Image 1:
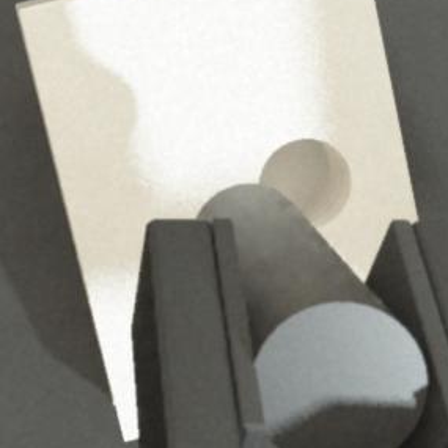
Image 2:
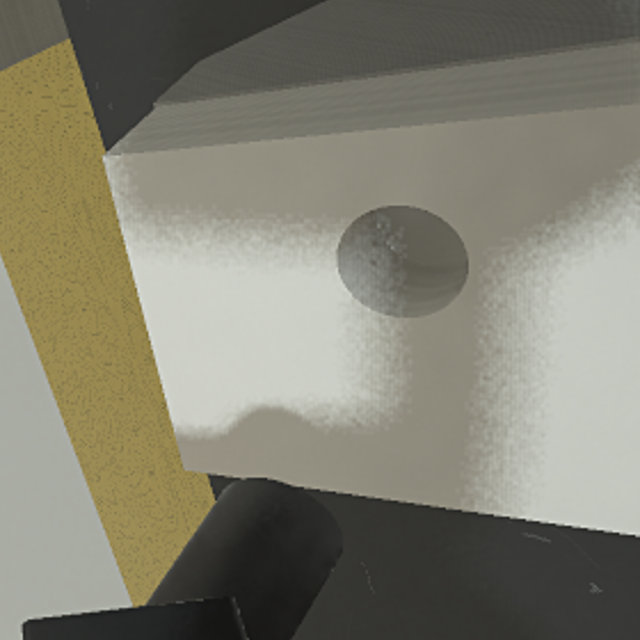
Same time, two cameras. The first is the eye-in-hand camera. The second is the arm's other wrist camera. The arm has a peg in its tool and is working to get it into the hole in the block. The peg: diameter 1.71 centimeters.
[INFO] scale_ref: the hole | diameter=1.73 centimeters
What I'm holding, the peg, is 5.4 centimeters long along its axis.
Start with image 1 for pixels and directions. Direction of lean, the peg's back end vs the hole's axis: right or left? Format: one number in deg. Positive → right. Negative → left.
-3
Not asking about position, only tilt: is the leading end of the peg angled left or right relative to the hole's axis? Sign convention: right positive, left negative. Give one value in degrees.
3
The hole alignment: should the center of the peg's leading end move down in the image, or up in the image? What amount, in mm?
0 mm
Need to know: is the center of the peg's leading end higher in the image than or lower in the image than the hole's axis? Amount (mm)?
0 mm
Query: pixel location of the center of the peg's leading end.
(248, 239)
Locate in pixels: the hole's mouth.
(305, 184)
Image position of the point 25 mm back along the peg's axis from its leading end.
(280, 291)
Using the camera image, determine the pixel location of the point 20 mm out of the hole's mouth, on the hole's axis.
(337, 209)
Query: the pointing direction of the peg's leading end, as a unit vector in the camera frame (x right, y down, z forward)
[0.02, -0.13, 0.99]
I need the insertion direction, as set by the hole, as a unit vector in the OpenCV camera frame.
[-0.04, -0.13, 0.99]
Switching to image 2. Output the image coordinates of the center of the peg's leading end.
(279, 525)
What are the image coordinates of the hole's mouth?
(400, 263)
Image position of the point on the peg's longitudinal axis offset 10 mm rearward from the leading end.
(245, 578)
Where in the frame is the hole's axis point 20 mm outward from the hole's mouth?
(341, 344)
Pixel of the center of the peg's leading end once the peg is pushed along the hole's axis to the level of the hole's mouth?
(382, 371)
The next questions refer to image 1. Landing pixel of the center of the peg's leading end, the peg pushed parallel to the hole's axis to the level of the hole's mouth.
(205, 187)
